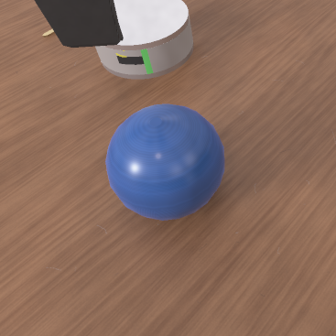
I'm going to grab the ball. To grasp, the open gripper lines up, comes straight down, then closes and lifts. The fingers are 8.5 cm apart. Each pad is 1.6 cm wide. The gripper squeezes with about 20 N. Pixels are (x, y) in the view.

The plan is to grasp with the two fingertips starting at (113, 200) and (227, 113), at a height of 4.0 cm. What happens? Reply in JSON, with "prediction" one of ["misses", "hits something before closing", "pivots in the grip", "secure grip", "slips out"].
{"prediction": "secure grip"}
